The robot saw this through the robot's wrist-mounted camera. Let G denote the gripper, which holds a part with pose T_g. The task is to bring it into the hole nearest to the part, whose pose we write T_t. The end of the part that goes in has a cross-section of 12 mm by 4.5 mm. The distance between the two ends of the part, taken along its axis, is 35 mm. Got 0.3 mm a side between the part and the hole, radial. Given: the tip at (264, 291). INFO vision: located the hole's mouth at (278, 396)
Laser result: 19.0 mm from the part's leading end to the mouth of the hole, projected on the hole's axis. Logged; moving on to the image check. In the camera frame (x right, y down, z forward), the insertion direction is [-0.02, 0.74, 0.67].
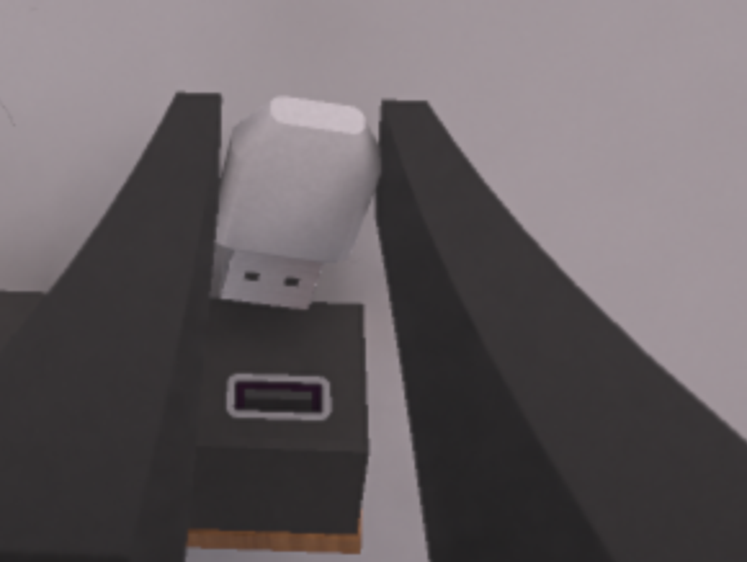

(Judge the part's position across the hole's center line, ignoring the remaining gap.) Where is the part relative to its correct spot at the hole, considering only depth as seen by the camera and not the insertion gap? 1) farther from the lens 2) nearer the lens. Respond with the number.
1

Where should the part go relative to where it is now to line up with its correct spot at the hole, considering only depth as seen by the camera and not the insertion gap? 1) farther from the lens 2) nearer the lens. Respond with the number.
2

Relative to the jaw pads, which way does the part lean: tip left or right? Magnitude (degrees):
Left, 8.9°

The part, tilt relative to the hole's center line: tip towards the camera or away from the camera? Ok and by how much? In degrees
Away, 0.3°

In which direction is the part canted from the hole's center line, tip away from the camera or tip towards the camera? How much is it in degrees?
Away, 0.3°

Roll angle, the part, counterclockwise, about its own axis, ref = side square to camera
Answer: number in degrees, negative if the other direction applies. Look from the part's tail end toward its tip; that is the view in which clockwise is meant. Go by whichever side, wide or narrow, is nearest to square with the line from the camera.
+12.2

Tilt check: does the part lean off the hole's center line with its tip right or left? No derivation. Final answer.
Left

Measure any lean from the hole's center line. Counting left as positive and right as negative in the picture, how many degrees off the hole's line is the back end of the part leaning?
-9.0°

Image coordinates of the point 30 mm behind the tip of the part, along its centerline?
(309, 140)

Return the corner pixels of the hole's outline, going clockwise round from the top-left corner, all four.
(234, 379), (323, 383), (323, 414), (233, 411)

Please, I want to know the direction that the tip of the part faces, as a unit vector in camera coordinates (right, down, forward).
[-0.18, 0.72, 0.67]

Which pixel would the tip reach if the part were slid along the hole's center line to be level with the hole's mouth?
(260, 373)

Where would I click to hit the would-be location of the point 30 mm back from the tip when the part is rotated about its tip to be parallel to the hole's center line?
(271, 135)
